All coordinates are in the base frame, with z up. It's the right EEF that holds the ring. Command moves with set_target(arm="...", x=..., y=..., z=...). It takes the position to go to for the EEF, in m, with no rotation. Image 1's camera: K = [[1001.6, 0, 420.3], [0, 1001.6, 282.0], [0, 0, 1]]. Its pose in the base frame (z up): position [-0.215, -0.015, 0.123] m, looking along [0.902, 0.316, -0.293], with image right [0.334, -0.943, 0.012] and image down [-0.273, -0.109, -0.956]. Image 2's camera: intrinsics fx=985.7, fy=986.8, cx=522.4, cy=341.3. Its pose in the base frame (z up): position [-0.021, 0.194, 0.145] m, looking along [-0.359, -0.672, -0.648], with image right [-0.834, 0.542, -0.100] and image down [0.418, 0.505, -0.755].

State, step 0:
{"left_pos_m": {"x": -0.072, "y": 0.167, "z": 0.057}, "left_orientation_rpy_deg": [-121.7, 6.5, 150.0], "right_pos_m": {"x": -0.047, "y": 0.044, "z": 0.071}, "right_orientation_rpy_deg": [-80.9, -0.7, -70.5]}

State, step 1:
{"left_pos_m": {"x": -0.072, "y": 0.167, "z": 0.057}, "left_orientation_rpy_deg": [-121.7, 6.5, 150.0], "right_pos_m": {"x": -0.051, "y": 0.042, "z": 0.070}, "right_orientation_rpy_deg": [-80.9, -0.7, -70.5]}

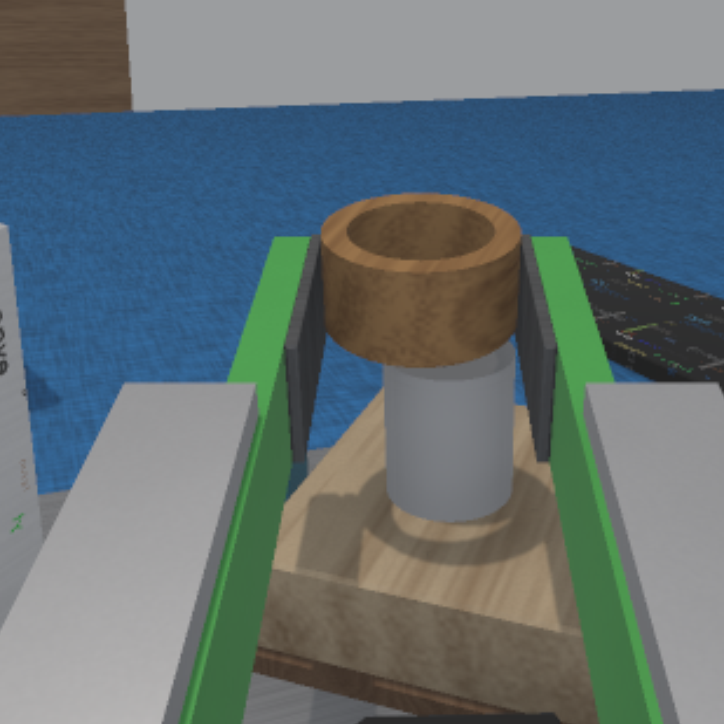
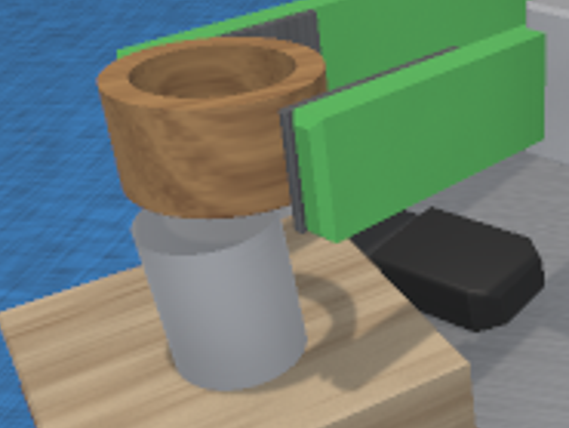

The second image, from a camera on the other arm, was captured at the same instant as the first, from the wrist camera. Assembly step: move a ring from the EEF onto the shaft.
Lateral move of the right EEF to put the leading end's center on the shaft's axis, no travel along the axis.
set_target(arm="right", x=-0.046, y=0.038, z=0.070)

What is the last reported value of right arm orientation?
[-80.9, -0.7, -70.5]

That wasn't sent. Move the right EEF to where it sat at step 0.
set_target(arm="right", x=-0.047, y=0.044, z=0.071)

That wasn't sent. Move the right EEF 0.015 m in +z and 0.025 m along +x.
set_target(arm="right", x=-0.026, y=0.042, z=0.085)
